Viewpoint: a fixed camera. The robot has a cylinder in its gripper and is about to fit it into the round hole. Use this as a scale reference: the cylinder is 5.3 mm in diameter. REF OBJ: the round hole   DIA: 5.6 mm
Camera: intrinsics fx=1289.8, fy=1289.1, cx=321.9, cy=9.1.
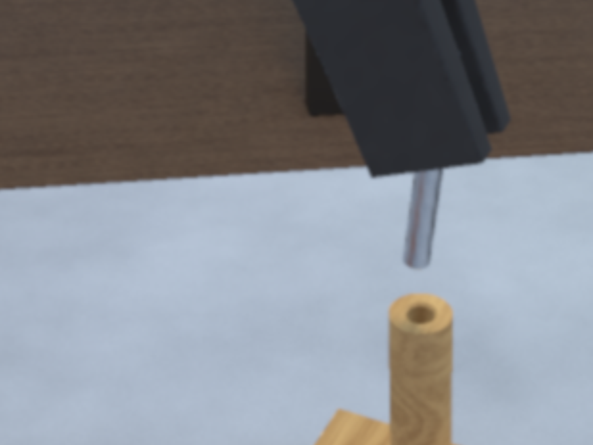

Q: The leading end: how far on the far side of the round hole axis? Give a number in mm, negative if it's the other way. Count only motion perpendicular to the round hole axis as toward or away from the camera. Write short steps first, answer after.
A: Leading end at (415, 263), round hole at (420, 312)
Gap along the axis ≈ 11.5 mm
Pushed straight in, it lands at (416, 313)
Its miss has a component of 0.3 px to the near side
Scale that way ≈ 3.28 px/mm
Offset = 0.3 / 3.28 = 0.1 mm
Final answer: -0.1

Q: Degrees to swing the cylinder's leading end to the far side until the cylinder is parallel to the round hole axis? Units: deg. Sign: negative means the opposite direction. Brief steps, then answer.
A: If it were straight, the cylinder would be seen about 54° from end-on
It's seen about 57° from end-on
Its back end leans 57 - 54 = 3° to the far side, so its leading end points to the near side
Final answer: 3

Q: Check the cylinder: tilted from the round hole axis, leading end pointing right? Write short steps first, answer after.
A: Leading end at (415, 263)
10 mm back along its center line: (422, 218)
If it were straight, that would be at (415, 219)
The difference has a component of 6.5 px right
At about 5.4 px/mm, that's 6.5 / 5.4 = 1.2 mm
Its back end leans asin(1.2 / 10) = 7° that way, so its leading end points left
Final answer: No
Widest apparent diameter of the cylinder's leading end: 21 px
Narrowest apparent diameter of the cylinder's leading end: 11 px
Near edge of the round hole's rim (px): (420, 322)
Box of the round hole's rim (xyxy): [406, 303, 434, 322]
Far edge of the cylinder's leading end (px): (415, 258)
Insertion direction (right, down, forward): [0.03, 0.91, 0.42]
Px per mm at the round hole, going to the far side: 3.3
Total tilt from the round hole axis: 7°
